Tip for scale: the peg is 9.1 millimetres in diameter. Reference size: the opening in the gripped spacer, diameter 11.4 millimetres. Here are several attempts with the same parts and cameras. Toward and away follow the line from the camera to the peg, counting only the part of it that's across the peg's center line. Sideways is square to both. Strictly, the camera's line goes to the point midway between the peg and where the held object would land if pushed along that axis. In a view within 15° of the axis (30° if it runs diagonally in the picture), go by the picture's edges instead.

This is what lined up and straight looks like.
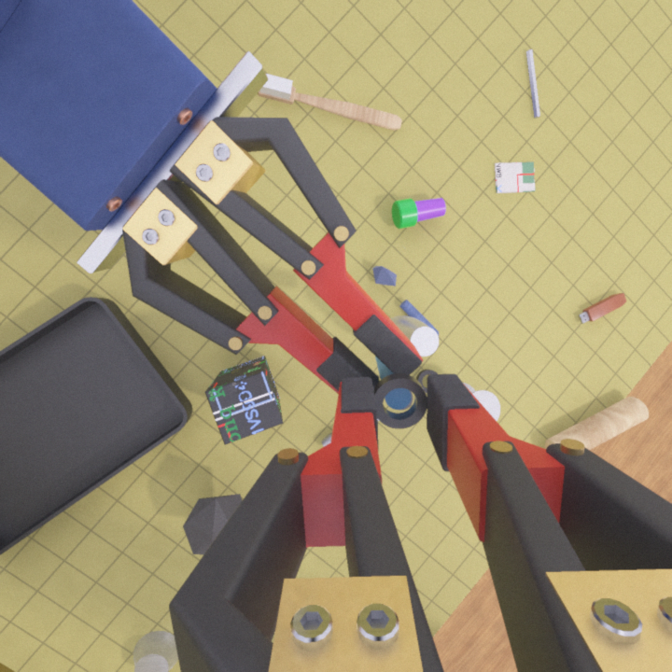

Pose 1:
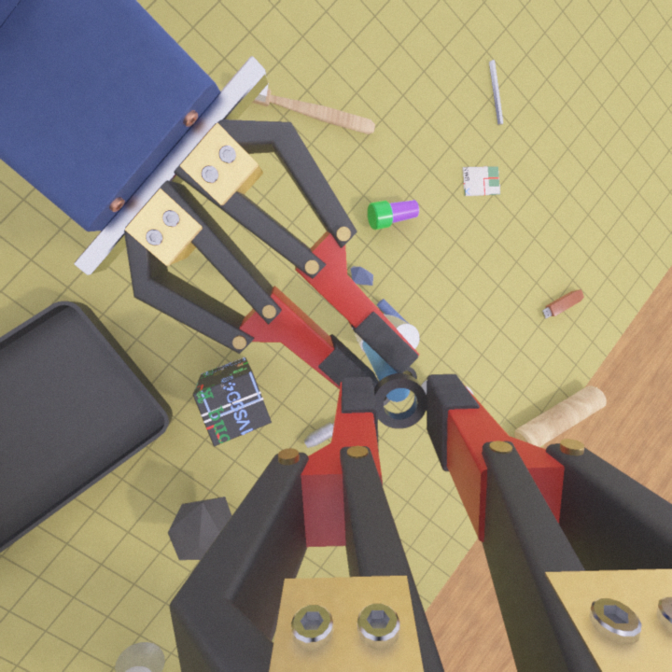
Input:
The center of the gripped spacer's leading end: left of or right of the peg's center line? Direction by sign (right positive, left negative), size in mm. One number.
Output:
-1.2

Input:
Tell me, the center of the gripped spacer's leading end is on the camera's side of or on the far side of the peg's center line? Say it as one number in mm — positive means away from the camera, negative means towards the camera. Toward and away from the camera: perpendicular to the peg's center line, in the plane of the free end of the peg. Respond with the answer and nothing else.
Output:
-0.9

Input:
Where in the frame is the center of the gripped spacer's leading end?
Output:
(397, 397)

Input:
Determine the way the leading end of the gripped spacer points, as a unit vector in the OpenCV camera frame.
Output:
[-0.02, -0.25, 0.97]

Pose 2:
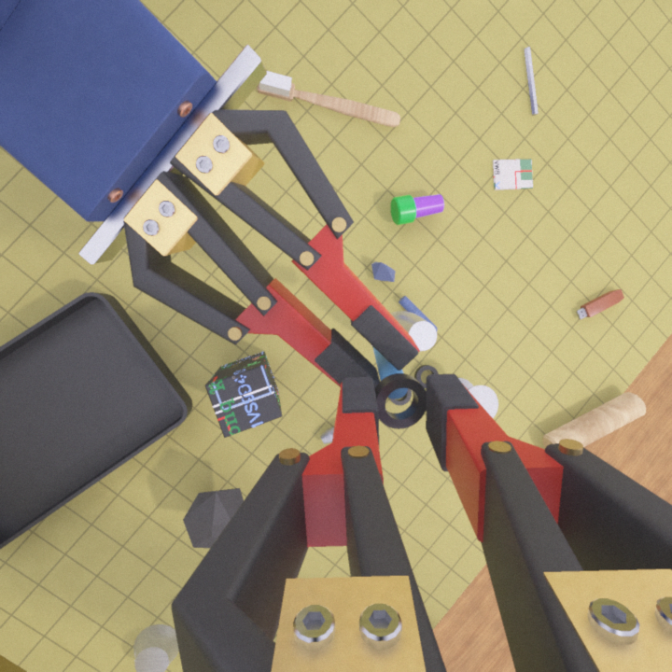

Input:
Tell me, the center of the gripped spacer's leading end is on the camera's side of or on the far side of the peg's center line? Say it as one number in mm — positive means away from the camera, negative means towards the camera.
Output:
2.7

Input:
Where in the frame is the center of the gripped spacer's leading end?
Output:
(397, 397)

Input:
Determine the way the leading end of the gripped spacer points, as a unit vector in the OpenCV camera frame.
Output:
[-0.17, -0.25, 0.95]

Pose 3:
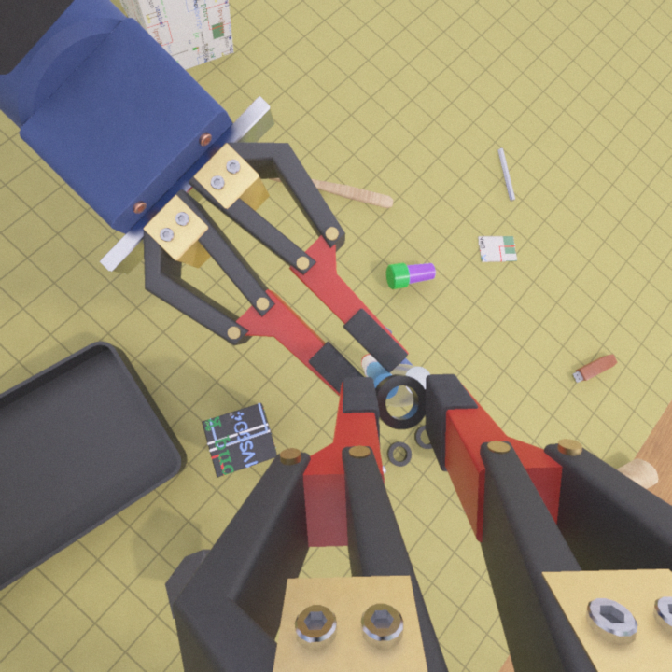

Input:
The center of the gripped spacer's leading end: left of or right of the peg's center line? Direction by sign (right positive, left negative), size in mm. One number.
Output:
3.5

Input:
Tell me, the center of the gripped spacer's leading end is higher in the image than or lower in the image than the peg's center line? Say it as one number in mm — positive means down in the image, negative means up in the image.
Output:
4.0

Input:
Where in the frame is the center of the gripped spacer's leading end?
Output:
(397, 400)

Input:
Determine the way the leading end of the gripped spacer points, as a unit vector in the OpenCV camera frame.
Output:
[-0.16, 0.00, 0.99]

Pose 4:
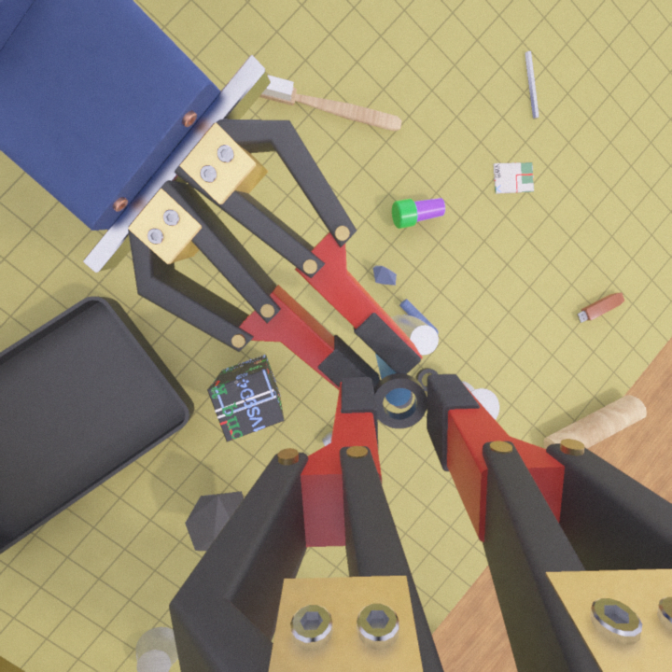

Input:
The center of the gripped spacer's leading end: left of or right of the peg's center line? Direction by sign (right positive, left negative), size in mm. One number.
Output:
-0.3

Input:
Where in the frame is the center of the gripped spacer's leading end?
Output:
(398, 397)

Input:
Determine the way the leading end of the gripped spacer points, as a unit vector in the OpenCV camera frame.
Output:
[0.02, -0.26, 0.97]
